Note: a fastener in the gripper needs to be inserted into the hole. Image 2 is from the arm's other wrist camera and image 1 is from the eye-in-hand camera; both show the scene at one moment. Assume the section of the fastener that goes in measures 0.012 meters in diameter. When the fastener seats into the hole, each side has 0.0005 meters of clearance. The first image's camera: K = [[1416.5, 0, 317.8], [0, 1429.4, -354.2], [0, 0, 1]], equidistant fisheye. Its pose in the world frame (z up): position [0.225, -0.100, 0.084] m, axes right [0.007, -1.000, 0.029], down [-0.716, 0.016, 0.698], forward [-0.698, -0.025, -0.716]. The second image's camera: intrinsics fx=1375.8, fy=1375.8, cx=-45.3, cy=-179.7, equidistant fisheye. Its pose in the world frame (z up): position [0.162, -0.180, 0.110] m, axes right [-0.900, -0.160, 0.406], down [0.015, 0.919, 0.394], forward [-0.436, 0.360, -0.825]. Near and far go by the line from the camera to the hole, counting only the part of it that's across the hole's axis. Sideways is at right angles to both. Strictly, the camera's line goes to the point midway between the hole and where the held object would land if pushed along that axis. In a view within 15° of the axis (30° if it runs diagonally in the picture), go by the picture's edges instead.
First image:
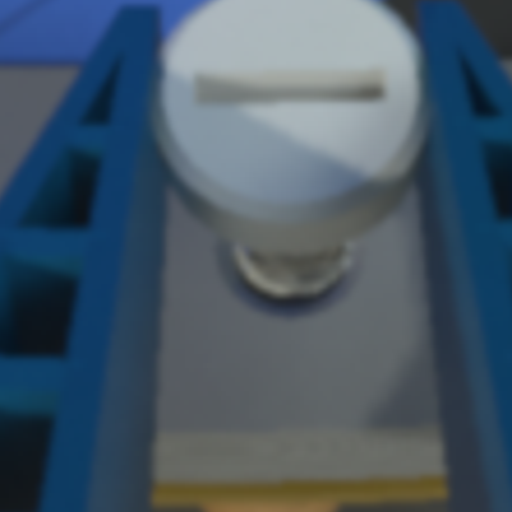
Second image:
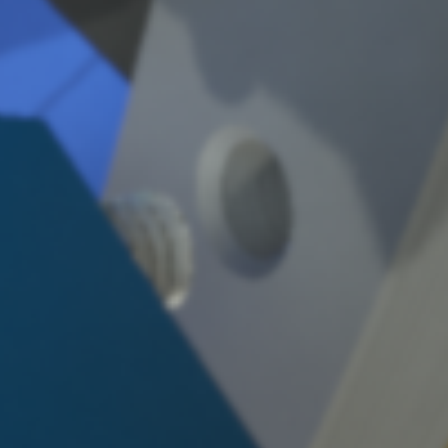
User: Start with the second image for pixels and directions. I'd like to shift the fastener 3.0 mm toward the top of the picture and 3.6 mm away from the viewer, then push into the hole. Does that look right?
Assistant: Yes. It's already straight, so go ahead.
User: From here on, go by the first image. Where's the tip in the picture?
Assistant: (293, 242)
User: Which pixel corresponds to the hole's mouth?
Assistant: (290, 248)
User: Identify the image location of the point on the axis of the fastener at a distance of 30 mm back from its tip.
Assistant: (290, 107)
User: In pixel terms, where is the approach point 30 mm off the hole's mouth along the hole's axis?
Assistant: (287, 129)
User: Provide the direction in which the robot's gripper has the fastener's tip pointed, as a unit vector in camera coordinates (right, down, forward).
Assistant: [-0.01, 0.72, 0.70]
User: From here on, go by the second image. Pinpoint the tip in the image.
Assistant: (160, 249)
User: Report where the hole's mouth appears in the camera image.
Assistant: (242, 202)
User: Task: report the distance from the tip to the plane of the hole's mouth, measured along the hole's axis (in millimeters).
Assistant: 13.3 mm
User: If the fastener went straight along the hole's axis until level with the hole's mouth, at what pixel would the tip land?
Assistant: (268, 226)
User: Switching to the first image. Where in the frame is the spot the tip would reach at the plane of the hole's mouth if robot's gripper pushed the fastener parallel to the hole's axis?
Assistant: (294, 286)
